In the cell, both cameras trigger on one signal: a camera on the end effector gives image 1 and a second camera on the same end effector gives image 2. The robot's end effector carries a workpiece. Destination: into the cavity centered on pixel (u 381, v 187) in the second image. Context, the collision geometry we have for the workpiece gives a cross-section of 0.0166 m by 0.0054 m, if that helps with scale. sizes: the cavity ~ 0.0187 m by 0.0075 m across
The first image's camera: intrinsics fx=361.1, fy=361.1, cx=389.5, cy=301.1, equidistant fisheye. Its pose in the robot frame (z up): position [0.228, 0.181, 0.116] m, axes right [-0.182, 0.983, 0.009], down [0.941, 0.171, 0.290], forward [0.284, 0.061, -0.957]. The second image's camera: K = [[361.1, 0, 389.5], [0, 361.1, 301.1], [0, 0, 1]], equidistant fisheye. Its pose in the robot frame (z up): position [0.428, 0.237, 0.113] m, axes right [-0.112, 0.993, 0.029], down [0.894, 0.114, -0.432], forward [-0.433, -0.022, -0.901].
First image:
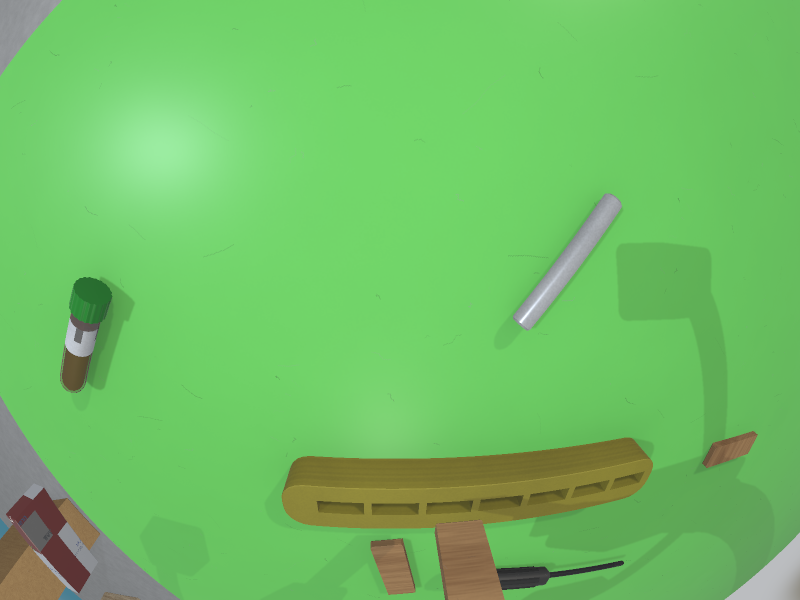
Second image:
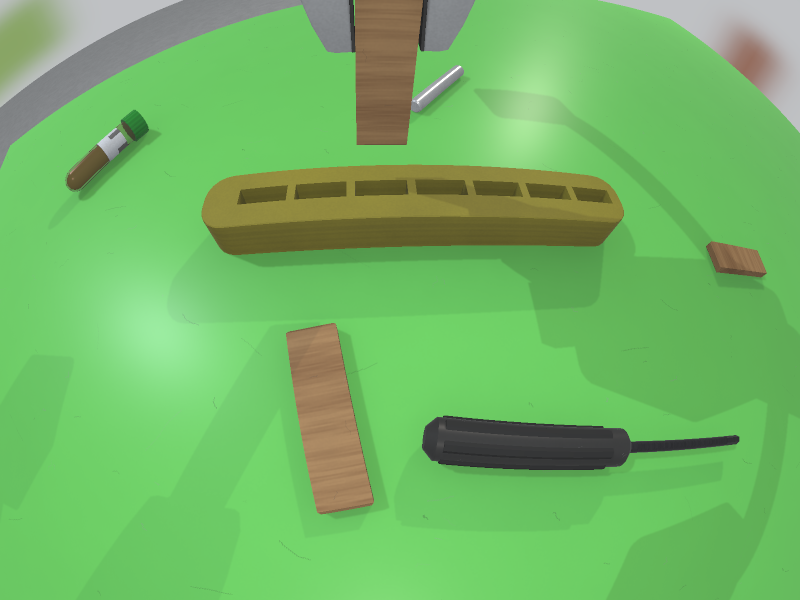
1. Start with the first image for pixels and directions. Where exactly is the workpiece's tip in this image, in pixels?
[457, 524]
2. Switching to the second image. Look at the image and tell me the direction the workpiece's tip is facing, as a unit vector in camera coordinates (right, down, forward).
[-0.05, 0.43, 0.90]
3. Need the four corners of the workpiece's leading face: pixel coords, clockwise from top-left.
[359, 138], [403, 138], [403, 144], [359, 145]
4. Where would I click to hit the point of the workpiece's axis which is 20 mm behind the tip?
[383, 92]
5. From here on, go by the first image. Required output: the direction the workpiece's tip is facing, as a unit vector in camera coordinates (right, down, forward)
[-0.03, -0.29, 0.96]
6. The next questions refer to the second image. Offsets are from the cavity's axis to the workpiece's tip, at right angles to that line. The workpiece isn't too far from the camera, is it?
Yes, it is.
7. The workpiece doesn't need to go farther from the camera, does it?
No, it doesn't.
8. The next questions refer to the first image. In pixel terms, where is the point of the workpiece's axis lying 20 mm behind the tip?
[467, 569]
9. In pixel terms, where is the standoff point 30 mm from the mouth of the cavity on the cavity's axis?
[460, 568]
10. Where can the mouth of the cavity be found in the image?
[449, 507]
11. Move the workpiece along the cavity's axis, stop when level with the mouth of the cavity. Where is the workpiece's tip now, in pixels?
[452, 495]
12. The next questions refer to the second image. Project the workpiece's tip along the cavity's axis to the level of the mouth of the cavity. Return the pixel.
[380, 172]
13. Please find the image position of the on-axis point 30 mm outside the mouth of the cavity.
[382, 119]
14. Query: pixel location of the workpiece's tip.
[381, 141]
